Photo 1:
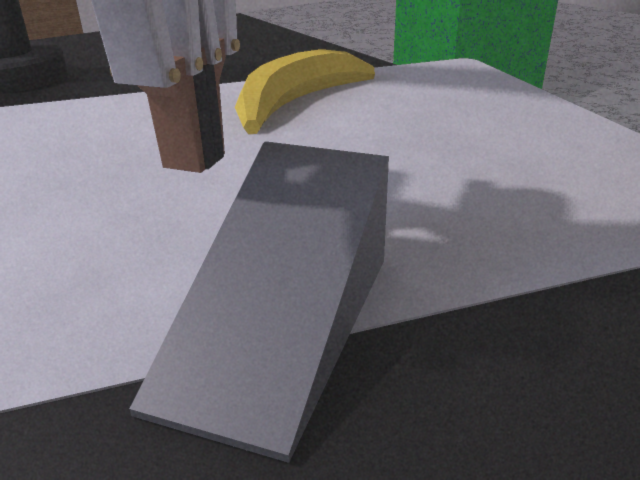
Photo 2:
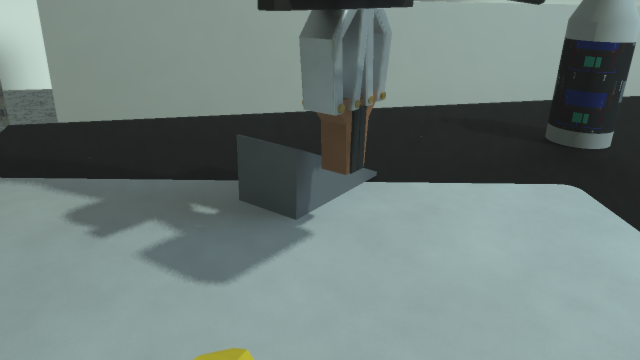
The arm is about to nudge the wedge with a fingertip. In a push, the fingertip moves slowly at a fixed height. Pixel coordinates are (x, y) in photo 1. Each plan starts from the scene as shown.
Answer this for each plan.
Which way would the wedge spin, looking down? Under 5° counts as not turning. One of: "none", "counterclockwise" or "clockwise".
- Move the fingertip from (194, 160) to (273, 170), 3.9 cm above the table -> clockwise
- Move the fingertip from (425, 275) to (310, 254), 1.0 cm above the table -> counterclockwise
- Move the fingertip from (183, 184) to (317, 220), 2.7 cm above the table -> clockwise
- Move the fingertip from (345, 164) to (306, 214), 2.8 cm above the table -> none
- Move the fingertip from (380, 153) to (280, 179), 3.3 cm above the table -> counterclockwise
